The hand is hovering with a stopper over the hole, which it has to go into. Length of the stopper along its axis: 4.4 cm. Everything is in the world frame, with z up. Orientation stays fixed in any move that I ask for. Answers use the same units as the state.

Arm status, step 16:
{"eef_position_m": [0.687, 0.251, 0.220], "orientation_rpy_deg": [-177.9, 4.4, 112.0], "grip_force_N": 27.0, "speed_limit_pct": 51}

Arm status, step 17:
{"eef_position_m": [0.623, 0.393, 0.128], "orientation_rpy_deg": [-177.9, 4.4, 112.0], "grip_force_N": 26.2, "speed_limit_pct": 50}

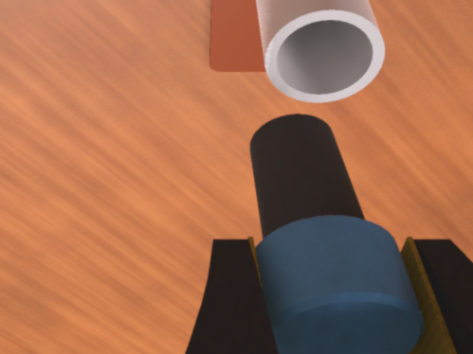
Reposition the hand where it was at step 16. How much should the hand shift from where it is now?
[0.064, -0.142, 0.092]

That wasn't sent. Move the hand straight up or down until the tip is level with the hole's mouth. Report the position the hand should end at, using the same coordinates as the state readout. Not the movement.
[0.623, 0.393, 0.115]

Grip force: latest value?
26.2 N

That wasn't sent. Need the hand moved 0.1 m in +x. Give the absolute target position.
[0.723, 0.393, 0.128]
